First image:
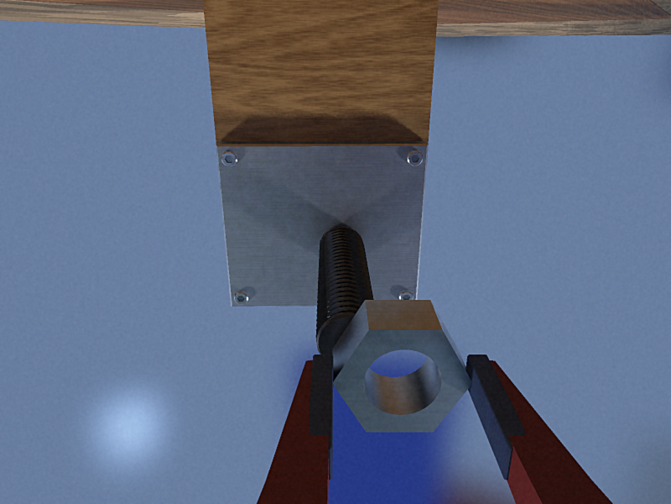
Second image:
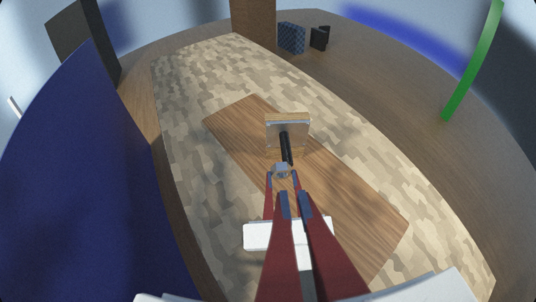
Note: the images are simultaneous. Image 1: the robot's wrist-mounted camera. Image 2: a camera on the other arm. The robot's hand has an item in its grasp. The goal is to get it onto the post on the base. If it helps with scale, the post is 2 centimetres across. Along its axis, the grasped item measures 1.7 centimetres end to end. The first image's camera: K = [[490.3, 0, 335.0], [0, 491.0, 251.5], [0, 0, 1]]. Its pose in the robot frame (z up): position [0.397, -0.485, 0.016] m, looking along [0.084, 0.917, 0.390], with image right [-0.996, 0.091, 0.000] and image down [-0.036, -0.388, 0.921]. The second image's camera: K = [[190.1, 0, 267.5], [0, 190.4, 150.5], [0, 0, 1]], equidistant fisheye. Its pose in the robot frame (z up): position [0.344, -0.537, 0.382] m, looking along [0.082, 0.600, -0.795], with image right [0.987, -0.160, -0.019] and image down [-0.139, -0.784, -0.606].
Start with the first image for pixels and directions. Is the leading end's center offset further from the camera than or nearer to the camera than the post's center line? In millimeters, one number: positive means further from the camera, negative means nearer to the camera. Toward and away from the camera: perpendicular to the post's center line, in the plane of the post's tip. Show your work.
The first image: leading end at (395, 348), post at (348, 343)
The second image: leading end at (280, 166), post at (288, 165)
Let g be the gap along the axis, d the offset away from the first image's camera, and s the offset to the right in the first image
s ≈ 13.5 mm
In the first image it looks 2.4 mm out along the axis: 0.55 g + 0.83 d - 0.07 s = 2.4
In the second image it looks 0.4 mm out along the axis: 0.85 g - 0.53 d + 0.01 s = 0.4
Solving: g = 2.0 mm, d = 2.7 mm
=> +2.7
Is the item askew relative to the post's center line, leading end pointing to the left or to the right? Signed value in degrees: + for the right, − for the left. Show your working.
Leading end at (395, 348)
10 mm back along its center line: (399, 367)
If it were straight, that would be at (399, 368)
The difference has a component of 0.4 px to the left
At about 3.63 px/mm, that's 0.4 / 3.63 = 0.1 mm
Its rear end leans asin(0.1 / 10) = 1° that way, so its leading end points to the right
=> +1
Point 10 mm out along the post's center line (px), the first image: (349, 363)
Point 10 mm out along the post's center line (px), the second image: (288, 170)
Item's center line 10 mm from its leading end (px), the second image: (281, 171)
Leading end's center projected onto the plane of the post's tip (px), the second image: (280, 165)
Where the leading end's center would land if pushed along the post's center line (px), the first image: (394, 344)
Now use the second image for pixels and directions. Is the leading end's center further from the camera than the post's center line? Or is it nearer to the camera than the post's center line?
Nearer
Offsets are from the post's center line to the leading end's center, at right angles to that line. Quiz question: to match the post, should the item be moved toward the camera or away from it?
Away from it
